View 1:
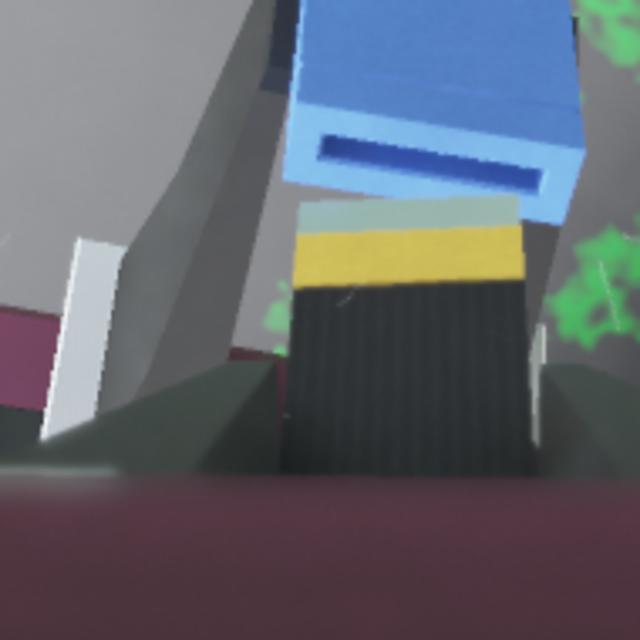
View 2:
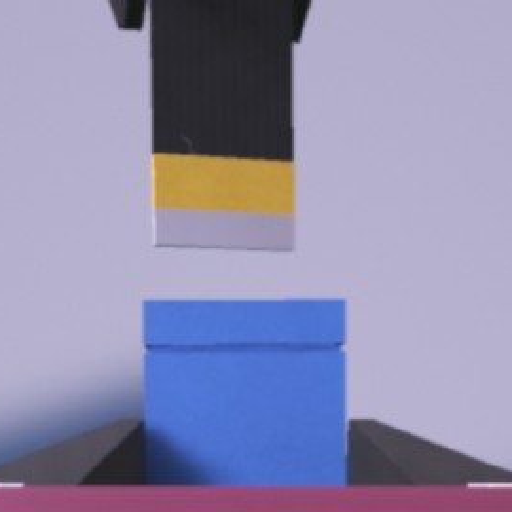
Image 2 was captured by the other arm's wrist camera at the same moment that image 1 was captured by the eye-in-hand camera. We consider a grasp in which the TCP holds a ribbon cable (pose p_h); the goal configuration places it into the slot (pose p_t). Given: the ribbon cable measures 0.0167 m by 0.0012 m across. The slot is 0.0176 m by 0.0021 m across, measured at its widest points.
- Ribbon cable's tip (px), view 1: (409, 204)
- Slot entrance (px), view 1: (433, 165)
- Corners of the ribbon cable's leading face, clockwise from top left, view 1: (299, 202), (519, 193), (519, 206), (300, 214)
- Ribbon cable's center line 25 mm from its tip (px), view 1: (407, 429)
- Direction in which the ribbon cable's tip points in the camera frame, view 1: [0.01, -0.73, 0.69]
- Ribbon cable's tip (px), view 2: (225, 248)
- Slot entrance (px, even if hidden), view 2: (243, 303)
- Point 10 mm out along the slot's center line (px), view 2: (242, 214)
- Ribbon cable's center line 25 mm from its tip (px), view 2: (222, 23)
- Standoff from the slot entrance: 6 mm
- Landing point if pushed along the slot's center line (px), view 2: (226, 303)
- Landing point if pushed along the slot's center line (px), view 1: (409, 155)
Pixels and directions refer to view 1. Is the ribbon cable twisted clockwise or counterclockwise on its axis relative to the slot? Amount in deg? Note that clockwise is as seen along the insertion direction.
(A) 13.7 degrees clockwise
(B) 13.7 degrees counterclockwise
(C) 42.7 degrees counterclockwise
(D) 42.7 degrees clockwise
B
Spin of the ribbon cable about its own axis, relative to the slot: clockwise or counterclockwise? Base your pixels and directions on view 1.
Counterclockwise
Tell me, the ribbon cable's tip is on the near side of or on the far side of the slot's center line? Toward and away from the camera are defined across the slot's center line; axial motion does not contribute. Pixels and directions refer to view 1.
Near side
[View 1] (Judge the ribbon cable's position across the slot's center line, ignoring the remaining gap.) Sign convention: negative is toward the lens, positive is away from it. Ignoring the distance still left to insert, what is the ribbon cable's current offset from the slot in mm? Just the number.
-1
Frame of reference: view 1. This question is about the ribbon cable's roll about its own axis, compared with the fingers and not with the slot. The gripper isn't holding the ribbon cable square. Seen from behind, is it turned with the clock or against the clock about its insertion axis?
It's turned against the clock.
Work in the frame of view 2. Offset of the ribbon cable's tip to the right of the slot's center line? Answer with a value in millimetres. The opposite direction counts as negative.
-2
